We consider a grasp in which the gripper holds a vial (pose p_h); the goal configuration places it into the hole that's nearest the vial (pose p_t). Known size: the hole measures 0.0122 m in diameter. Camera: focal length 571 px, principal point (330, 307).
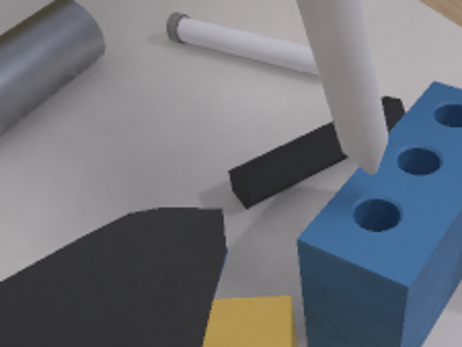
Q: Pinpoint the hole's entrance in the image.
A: (376, 212)
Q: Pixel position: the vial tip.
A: (372, 170)
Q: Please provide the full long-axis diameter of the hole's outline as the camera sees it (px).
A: 47 px
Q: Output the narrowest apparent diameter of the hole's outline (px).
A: 33 px
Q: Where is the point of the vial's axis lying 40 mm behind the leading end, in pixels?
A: (335, 27)
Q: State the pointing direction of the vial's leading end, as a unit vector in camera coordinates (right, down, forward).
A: [0.23, 0.47, 0.85]
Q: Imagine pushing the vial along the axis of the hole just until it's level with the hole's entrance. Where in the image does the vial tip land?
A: (370, 201)
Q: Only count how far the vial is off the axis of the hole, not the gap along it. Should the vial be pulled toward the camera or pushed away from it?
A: pulled
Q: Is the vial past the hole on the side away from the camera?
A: Yes
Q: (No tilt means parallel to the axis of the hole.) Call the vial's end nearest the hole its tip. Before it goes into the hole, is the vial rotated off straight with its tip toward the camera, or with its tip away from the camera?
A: It's rotated with its tip away from the camera.
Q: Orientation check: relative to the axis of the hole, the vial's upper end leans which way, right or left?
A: Left
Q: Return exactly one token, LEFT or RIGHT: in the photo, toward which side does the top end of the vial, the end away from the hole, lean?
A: LEFT
